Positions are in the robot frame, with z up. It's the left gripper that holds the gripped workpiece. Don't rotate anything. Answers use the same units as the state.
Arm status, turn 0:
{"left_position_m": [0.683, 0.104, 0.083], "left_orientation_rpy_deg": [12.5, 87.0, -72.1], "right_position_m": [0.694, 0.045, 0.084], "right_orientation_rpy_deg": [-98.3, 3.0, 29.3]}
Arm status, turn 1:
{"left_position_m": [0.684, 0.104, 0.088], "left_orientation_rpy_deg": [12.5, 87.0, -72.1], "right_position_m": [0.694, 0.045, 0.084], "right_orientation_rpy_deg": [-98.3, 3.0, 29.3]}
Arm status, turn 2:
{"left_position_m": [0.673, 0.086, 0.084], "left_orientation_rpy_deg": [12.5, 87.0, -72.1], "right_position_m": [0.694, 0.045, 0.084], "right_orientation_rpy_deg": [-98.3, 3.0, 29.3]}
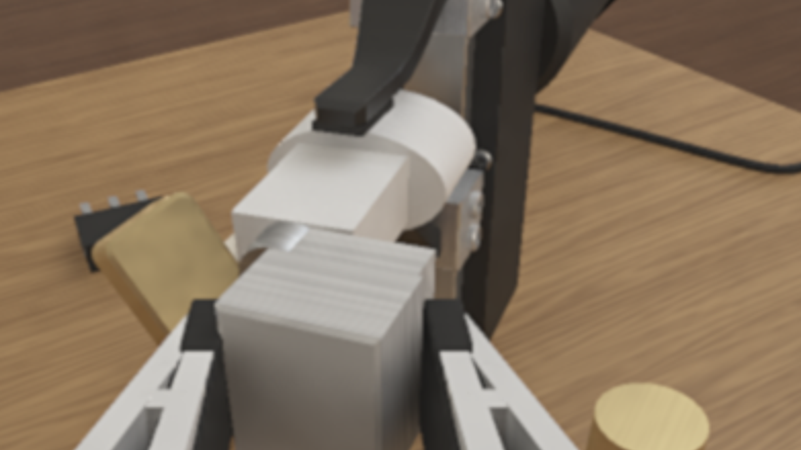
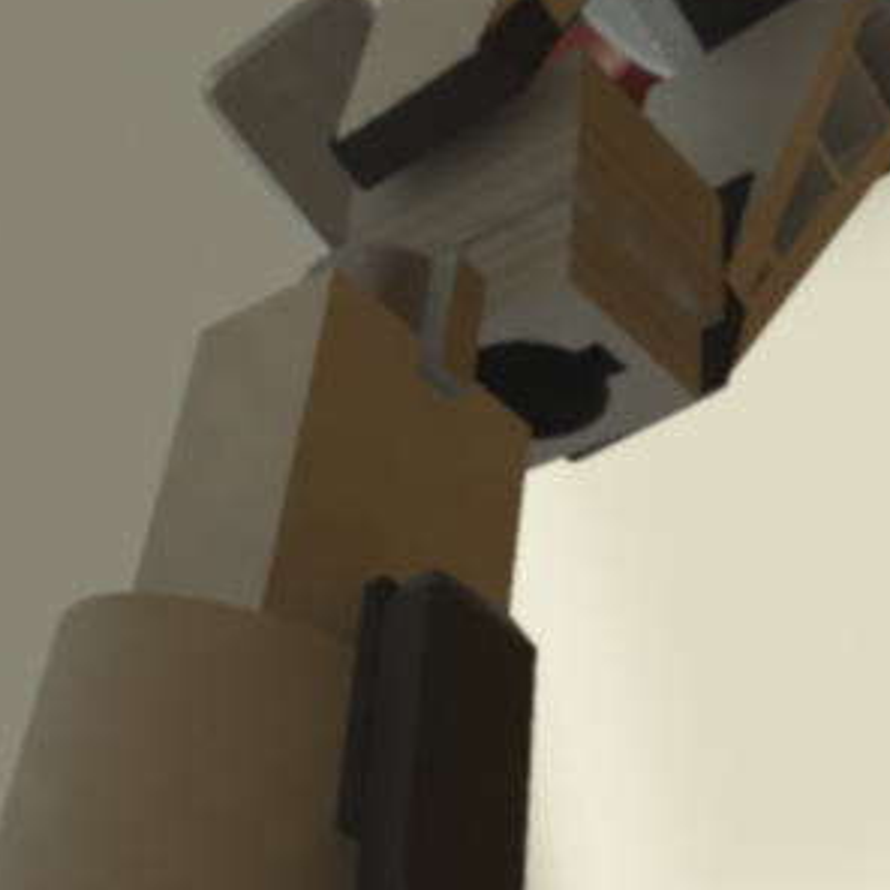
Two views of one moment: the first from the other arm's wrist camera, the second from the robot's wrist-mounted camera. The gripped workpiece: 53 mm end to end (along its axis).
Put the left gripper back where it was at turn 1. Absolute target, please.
[0.684, 0.104, 0.088]
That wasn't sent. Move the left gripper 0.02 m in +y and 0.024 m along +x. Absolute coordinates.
[0.697, 0.106, 0.084]
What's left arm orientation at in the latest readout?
[12.5, 87.0, -72.1]
